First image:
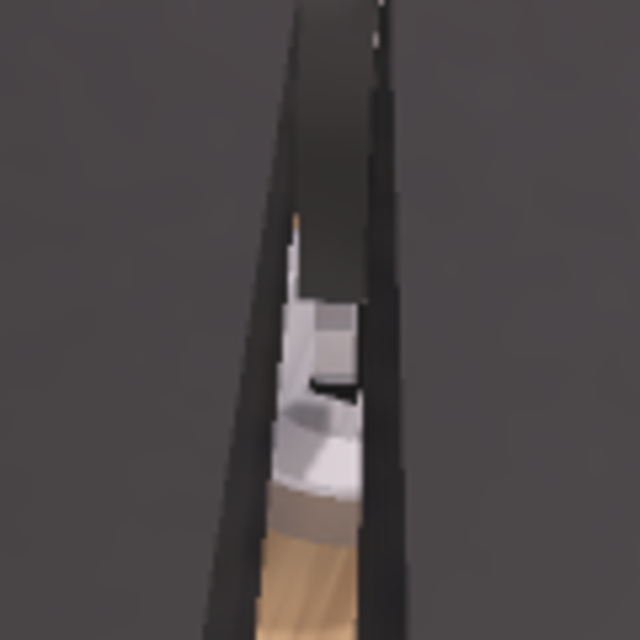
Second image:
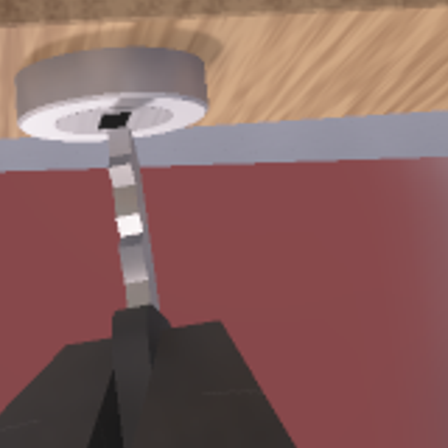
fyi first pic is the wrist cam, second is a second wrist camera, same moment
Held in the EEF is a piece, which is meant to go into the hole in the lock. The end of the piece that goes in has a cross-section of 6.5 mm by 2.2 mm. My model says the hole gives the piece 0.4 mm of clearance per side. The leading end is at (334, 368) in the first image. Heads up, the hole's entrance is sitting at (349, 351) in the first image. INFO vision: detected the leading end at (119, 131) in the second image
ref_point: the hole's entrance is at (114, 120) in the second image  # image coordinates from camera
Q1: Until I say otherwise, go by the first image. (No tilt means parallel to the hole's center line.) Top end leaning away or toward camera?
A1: toward
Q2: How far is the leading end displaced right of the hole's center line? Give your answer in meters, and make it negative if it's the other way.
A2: -0.0007
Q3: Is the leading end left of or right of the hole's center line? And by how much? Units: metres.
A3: 0.0007 m left
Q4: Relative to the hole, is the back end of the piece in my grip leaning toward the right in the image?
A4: No
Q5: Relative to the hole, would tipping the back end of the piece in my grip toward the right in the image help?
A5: Yes
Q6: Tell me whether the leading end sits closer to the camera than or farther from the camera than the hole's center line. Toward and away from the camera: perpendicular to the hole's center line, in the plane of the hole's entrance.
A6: Closer
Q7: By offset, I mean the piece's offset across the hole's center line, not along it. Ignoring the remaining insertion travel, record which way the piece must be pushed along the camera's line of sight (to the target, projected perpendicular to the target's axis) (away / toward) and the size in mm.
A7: Away, 2.8 mm
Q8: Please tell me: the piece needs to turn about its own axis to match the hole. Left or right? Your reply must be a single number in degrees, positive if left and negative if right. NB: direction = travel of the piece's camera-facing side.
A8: 15
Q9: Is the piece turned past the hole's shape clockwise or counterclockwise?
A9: counterclockwise
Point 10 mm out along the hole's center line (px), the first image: (365, 241)
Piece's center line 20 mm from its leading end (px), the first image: (339, 159)
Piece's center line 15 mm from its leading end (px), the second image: (138, 274)
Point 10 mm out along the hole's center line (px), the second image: (121, 215)
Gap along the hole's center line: 0.0018 m
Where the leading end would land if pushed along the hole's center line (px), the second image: (118, 114)
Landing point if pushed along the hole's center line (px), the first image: (332, 387)
